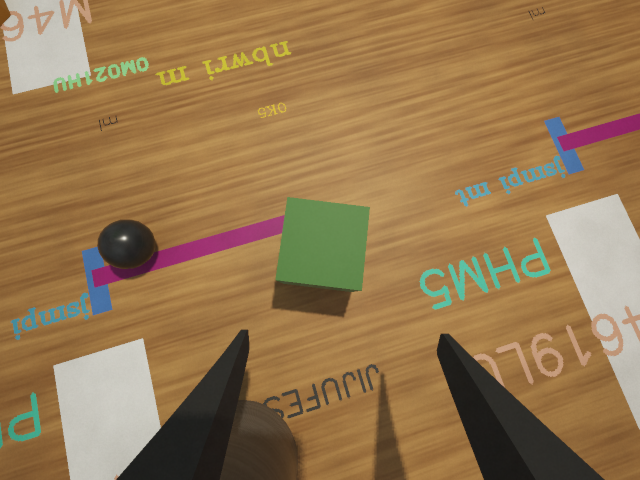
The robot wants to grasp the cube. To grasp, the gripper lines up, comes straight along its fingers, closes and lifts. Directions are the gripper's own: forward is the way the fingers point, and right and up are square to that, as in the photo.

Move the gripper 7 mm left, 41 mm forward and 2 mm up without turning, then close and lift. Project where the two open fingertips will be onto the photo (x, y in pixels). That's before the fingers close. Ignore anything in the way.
[251, 276] and [398, 280]

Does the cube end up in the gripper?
No

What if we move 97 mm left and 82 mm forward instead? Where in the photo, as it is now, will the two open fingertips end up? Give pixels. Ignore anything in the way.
[118, 241] and [238, 244]

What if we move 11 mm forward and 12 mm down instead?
[255, 340] and [424, 344]

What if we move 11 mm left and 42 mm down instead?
[230, 410] and [397, 413]

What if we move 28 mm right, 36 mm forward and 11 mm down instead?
[319, 306] and [464, 309]

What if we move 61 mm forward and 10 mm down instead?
[271, 278] and [399, 280]

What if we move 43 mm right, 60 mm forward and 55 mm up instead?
[355, 166] and [504, 170]

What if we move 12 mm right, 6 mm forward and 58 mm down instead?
[284, 424] and [437, 426]

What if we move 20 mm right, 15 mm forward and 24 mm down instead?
[301, 355] and [459, 358]
